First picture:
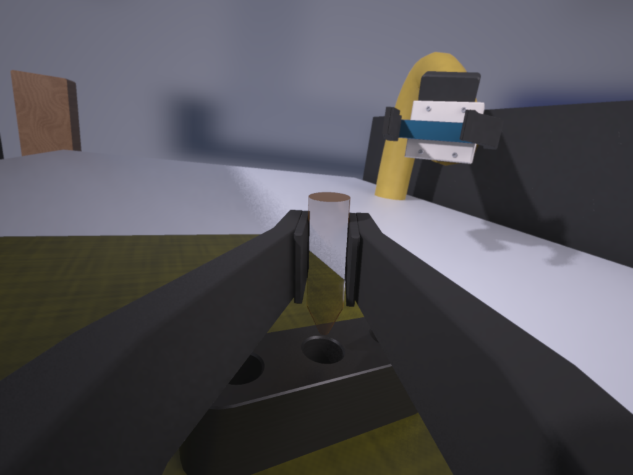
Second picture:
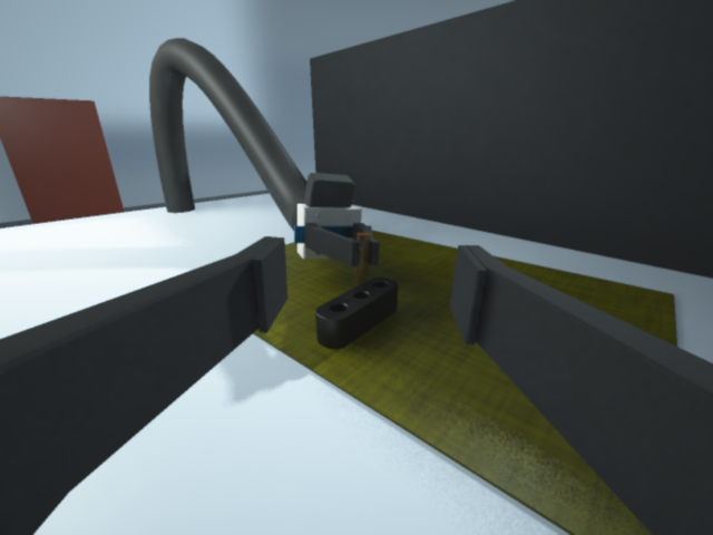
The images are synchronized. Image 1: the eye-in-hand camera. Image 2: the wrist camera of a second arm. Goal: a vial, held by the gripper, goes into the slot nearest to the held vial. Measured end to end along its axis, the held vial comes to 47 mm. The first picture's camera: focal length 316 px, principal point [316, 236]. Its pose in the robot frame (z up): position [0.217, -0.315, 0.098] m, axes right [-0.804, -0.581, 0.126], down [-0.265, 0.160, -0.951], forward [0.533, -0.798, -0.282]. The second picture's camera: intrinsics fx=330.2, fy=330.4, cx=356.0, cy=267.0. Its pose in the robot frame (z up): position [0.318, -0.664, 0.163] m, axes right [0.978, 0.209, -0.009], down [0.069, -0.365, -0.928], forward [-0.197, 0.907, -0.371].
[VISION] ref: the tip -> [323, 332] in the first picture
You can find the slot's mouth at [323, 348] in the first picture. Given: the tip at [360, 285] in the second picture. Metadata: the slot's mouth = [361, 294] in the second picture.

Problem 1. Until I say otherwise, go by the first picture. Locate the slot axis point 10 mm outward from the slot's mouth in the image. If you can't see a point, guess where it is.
[326, 324]

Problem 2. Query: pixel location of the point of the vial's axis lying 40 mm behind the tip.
[328, 221]

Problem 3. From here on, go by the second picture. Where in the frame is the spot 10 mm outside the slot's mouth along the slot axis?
[361, 284]

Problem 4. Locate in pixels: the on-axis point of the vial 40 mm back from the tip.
[363, 242]

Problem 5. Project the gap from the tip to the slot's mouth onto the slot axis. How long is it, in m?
0.0082 m

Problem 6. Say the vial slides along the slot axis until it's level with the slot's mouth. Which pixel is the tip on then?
[360, 293]

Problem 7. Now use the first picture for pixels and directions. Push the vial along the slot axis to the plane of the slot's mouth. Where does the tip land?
[320, 352]

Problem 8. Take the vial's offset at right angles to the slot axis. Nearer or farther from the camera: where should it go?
farther

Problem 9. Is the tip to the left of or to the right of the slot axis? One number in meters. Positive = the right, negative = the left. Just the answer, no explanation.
-0.0006

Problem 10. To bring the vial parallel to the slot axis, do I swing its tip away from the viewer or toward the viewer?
toward

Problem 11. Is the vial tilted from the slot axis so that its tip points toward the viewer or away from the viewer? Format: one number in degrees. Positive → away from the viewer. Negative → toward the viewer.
+5

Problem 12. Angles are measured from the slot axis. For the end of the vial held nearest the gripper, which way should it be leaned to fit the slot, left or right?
right

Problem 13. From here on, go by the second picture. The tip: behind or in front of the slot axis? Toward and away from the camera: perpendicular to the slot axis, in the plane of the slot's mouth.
behind

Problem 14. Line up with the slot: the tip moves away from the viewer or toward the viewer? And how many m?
toward, 0.0025 m
